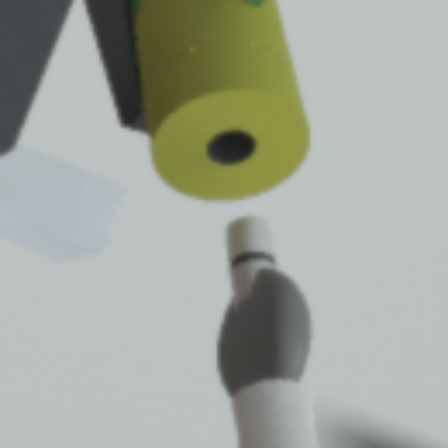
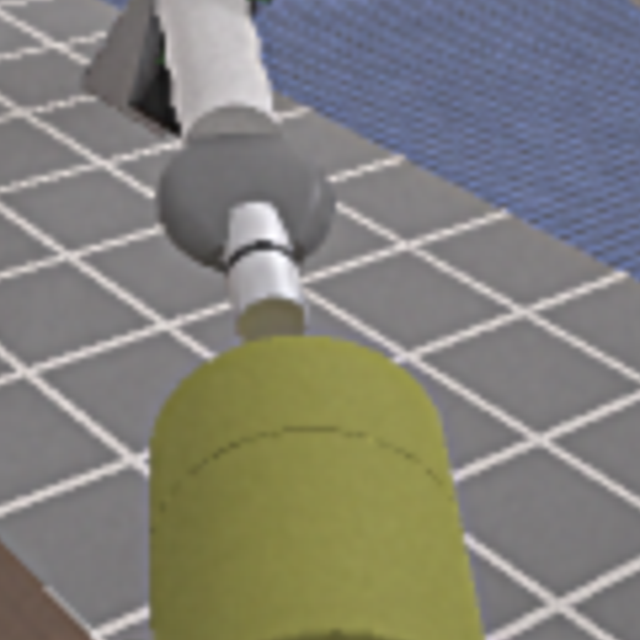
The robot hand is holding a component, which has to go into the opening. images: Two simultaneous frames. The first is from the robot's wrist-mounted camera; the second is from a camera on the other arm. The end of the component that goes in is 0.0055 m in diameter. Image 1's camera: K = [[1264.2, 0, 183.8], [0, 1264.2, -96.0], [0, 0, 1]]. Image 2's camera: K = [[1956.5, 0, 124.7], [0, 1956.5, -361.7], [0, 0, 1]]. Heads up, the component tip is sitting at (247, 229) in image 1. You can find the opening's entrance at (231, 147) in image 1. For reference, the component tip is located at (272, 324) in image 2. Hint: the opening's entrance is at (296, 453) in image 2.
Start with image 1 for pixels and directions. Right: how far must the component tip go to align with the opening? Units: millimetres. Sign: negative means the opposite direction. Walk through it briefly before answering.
Tip at (247, 229), opening at (231, 147)
Gap along the axis ≈ 12.0 mm
Pushed straight in, it lands at (233, 153)
Its miss has a component of 1.1 px right
Scale that way ≈ 7.91 px/mm
Offset = 1.1 / 7.91 = 0.1 mm
Answer: -0.1
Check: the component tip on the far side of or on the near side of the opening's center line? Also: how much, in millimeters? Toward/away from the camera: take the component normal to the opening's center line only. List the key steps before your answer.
Image 1: tip at (247, 229), opening at (231, 147)
Image 2: tip at (272, 324), opening at (296, 453)
Let g be the gap along the axis, d the offset away from image 1's camera, and s the offset to the right in image 1
s ≈ 0.1 mm
In image 1 it looks 9.7 mm out along the axis: 0.74 g + 0.67 d = 9.7
In image 2 it looks -0.8 mm across the axis (right is positive): -0.71 d + 0.7 s = -0.8
Solving: g = 12.0 mm, d = 1.2 mm
Answer: Far side, 1.2 mm
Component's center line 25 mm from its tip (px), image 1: (275, 432)
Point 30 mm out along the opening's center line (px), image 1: (270, 355)
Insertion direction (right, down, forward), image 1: [-0.11, -0.59, 0.80]
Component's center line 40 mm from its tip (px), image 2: (206, 25)
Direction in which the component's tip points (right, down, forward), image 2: [0.08, 0.37, -0.92]
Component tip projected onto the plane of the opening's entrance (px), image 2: (284, 443)
